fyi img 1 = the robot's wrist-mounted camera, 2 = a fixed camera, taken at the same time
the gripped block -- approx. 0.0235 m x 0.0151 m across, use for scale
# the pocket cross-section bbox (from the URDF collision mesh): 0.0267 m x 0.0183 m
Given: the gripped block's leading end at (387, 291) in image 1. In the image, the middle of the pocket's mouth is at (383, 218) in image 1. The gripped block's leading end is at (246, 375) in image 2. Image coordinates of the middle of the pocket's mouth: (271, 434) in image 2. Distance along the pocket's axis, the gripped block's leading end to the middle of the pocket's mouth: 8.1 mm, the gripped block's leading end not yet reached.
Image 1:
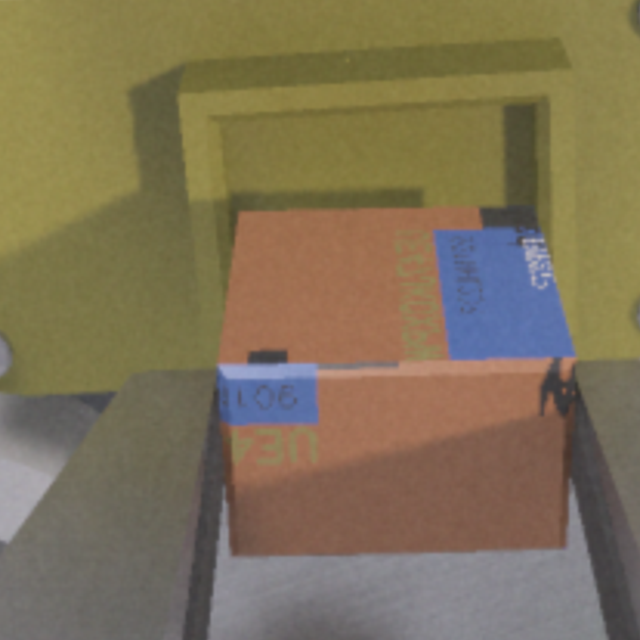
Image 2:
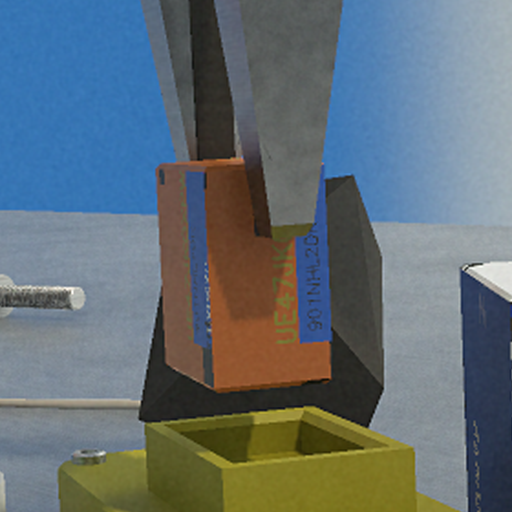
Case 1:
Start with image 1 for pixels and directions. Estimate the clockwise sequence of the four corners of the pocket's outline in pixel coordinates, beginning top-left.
(218, 127), (537, 107), (541, 305), (238, 324)
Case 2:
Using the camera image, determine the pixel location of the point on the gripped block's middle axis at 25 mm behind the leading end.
(397, 448)
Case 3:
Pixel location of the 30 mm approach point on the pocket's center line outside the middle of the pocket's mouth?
(394, 387)
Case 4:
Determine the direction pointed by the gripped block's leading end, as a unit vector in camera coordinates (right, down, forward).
[-0.01, -0.39, 0.92]
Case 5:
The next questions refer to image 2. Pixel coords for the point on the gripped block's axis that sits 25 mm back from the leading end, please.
(236, 180)
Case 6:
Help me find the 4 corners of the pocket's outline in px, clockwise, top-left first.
(172, 425), (299, 411), (379, 445), (238, 461)
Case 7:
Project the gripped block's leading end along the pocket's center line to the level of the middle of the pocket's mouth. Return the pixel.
(249, 437)
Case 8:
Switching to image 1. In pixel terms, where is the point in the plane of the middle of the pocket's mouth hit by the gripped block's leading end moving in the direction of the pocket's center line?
(385, 250)
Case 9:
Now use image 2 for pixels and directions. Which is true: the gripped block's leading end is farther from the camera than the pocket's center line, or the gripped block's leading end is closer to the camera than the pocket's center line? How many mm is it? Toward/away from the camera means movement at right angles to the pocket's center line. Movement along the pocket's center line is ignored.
closer, 1.0 mm
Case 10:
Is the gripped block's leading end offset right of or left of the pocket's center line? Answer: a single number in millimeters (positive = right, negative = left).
-2.9
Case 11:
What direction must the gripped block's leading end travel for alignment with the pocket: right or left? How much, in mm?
right, 2.9 mm
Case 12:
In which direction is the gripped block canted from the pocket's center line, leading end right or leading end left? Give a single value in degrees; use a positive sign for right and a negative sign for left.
0
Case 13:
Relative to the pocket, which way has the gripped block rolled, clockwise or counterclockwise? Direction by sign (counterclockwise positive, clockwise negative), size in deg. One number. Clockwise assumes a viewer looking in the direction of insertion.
-3
